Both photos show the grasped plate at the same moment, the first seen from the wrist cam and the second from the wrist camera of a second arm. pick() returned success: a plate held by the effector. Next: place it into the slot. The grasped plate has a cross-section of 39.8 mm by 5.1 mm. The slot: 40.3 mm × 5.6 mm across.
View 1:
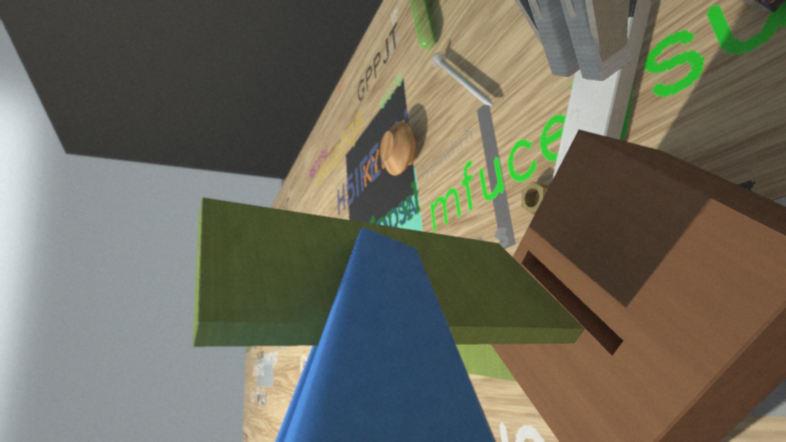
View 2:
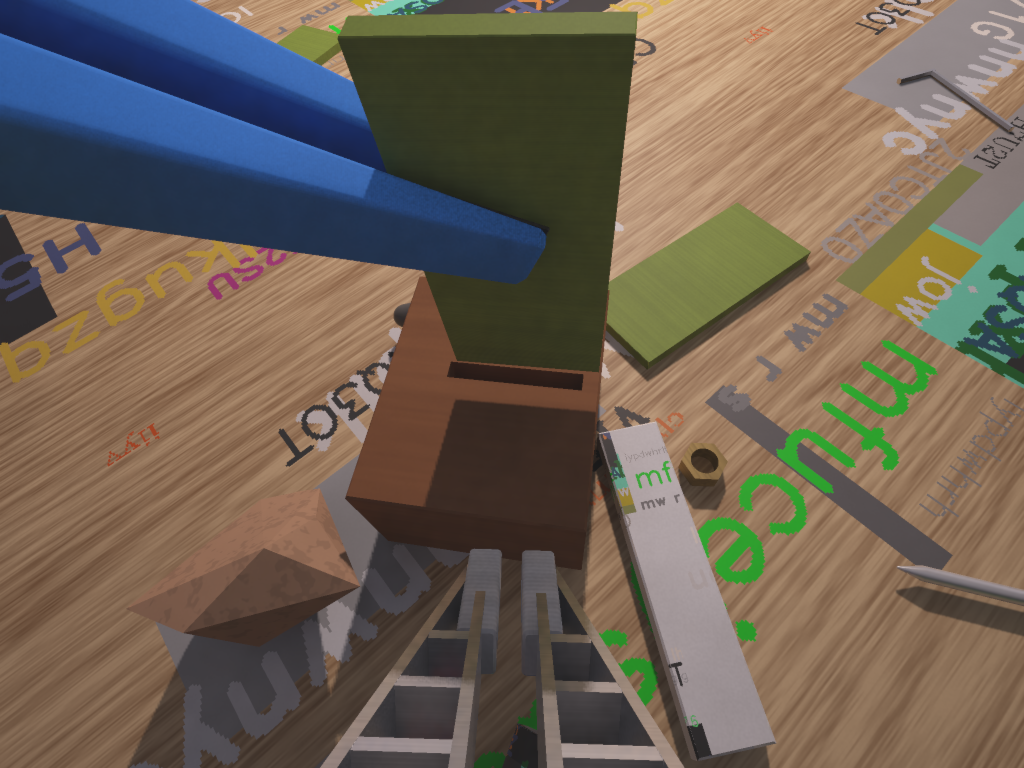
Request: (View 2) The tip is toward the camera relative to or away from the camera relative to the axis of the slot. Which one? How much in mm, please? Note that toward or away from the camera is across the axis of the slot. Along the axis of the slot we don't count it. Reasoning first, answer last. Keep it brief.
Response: View 2: tip at [527, 358], slot at [514, 375]
View 1: tip at [532, 287], slot at [565, 296]
Let g be the gap along the axis, d the offset away from view 2's camera, and s the offset to the right in view 2
s ≈ 4.4 mm
In view 2 it looks 4.1 mm out along the axis: 0.54 g + 0.84 d - 0.02 s = 4.1
In view 1 it looks -2.9 mm across the axis (down is positive): 0.89 d - 0.45 s = -2.9
Solving: g = 9.4 mm, d = -1.0 mm
=> toward, 1.0 mm

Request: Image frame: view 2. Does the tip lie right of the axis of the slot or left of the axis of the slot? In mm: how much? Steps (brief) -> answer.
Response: Tip at [527, 358], slot at [514, 375]
Gap along the axis ≈ 9.5 mm
Pushed straight in, it lands at [529, 376]
Its miss has a component of 14.9 px right
Scale that way ≈ 3.39 px/mm
Offset = 14.9 / 3.39 = 4.4 mm
=> right, 4.4 mm

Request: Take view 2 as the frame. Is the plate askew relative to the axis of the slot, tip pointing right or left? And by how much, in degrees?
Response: right, 1°

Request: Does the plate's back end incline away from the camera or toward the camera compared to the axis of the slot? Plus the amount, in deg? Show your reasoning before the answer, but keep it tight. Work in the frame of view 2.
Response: If it were straight, the plate would be seen about 34° from end-on
It's seen about 30° from end-on
Its back end leans 34 - 30 = 4° toward the camera, so its tip points away from the camera
=> toward, 4°
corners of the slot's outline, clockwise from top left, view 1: [528, 249], [623, 340], [612, 356], [521, 263]
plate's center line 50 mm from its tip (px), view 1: [383, 274]
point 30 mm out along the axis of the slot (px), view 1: [485, 297]
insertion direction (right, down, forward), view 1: [0.89, 0.07, 0.46]
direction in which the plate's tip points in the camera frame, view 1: [0.86, 0.14, 0.49]
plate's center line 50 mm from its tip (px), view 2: [511, 233]
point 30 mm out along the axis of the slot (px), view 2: [505, 311]
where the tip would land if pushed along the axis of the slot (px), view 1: [555, 287]

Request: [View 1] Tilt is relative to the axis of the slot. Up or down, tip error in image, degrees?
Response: Down 3°

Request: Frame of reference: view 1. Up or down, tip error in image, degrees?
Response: Down 3°
